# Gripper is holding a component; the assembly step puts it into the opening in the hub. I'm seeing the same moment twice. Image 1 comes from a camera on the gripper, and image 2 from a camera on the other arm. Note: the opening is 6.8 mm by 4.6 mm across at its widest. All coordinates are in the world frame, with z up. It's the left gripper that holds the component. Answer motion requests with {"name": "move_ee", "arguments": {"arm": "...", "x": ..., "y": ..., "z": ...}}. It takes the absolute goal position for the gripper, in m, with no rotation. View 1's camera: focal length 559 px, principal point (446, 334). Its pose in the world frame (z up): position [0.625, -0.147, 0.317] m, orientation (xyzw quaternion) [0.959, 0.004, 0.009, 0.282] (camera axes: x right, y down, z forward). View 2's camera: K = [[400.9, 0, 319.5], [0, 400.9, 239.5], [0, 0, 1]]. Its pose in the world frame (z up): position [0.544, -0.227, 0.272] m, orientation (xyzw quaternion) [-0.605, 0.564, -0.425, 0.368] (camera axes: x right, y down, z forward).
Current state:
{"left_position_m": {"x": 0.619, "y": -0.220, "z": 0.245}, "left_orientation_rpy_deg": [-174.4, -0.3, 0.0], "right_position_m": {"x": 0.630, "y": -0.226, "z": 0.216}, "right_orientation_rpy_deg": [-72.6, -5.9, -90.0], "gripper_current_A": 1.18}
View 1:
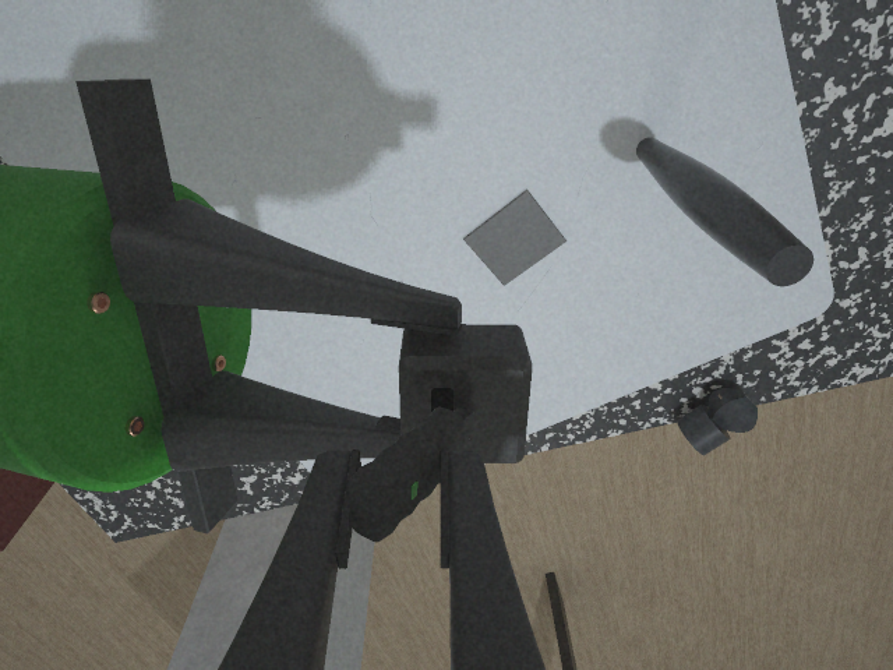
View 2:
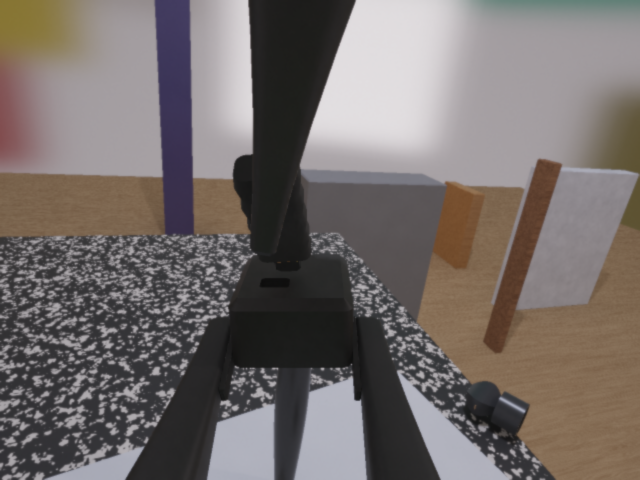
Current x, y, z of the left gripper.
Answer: {"x": 0.619, "y": -0.220, "z": 0.245}

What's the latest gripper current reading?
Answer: 1.18 A

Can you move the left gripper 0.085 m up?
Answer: {"name": "move_ee", "arguments": {"arm": "left", "x": 0.619, "y": -0.220, "z": 0.330}}

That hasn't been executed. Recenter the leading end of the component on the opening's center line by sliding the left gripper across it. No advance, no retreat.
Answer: {"name": "move_ee", "arguments": {"arm": "left", "x": 0.614, "y": -0.217, "z": 0.245}}
